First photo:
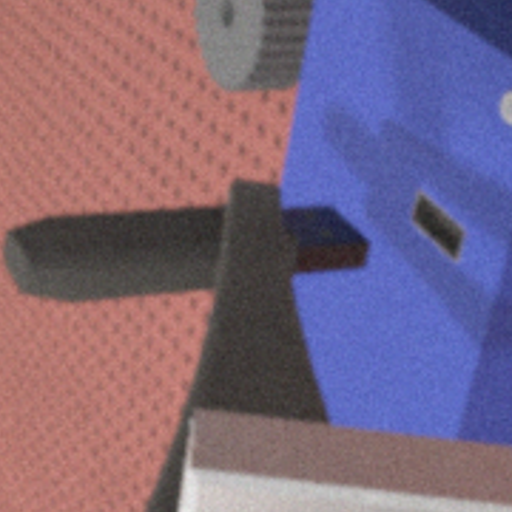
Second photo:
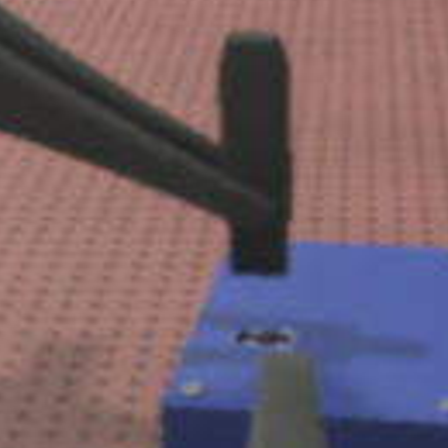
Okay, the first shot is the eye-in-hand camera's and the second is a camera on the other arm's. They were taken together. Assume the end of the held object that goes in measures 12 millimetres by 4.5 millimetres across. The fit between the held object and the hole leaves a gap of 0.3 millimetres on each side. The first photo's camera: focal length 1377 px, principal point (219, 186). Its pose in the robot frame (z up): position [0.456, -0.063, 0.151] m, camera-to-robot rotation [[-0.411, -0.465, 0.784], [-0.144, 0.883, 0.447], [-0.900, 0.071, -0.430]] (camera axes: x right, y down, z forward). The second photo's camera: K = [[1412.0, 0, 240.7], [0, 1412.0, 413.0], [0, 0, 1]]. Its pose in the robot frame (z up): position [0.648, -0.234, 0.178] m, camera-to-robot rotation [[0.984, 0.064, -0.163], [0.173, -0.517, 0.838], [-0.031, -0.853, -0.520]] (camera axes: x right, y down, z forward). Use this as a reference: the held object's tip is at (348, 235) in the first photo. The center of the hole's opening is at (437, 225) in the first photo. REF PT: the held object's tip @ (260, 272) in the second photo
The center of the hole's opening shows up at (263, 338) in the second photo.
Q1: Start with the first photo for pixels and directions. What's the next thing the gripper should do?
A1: It's lined up and straight, so slide it straight in.
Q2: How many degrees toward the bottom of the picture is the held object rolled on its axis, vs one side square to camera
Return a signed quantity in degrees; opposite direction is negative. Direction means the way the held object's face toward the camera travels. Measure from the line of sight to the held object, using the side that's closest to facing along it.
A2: 30.7
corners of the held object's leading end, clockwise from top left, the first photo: (331, 203), (372, 242), (366, 269), (326, 230)
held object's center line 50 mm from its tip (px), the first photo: (17, 261)
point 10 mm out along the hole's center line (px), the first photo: (381, 231)
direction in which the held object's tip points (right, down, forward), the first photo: [0.90, -0.05, 0.44]
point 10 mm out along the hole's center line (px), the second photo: (262, 296)
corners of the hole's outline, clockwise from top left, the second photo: (236, 331), (293, 334), (290, 345), (232, 342)
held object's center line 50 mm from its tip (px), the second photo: (252, 37)
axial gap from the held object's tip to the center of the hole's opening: 15.7 mm
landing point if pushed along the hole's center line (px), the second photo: (261, 338)
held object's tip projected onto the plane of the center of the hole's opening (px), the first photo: (439, 226)
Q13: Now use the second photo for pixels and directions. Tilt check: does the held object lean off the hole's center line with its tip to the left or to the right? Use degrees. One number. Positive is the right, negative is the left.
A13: 0.3
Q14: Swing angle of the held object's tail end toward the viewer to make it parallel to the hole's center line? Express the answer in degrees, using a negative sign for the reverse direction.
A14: -1.2
